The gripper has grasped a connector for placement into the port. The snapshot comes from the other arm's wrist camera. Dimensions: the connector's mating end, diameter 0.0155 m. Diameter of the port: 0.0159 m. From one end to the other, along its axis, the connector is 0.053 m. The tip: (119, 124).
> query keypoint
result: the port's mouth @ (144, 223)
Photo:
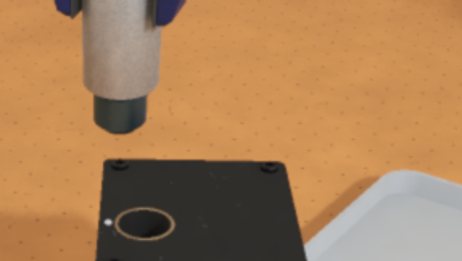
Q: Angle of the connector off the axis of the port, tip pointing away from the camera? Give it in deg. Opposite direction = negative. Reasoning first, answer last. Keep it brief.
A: Tip at (119, 124)
30 mm back along its center line: (121, 24)
If it were straight, that would be at (122, 20)
The difference has a component of 3.4 px towards the camera
At about 1.4 px/mm, that's 3.4 / 1.4 = 2.4 mm
Its rear end leans asin(2.4 / 30) = 5° that way, so its tip points away from the camera
Answer: 5
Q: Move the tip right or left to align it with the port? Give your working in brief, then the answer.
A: Tip at (119, 124), port at (144, 223)
Gap along the axis ≈ 24.7 mm
Pushed straight in, it lands at (117, 199)
Its miss has a component of 27.7 px left
Scale that way ≈ 3.31 px/mm
Offset = 27.7 / 3.31 = 8.4 mm
Answer: right
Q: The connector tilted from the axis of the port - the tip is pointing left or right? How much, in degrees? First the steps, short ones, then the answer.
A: Tip at (119, 124)
30 mm back along its center line: (121, 24)
If it were straight, that would be at (122, 20)
The difference has a component of 0.1 px left
At about 3.74 px/mm, that's 0.1 / 3.74 = 0.0 mm
Its rear end leans asin(0.0 / 30) = 0° that way
Answer: 0°
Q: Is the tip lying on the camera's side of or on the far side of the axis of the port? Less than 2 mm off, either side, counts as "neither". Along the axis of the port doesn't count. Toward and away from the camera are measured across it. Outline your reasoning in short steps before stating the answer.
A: Tip at (119, 124), port at (144, 223)
Gap along the axis ≈ 24.7 mm
Pushed straight in, it lands at (117, 199)
Its miss has a component of 24.0 px away from the camera
Scale that way ≈ 1.75 px/mm
Offset = 24.0 / 1.75 = 13.7 mm
Answer: far side
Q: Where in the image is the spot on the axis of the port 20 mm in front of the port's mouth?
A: (147, 162)
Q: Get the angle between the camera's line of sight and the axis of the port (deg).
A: 58°
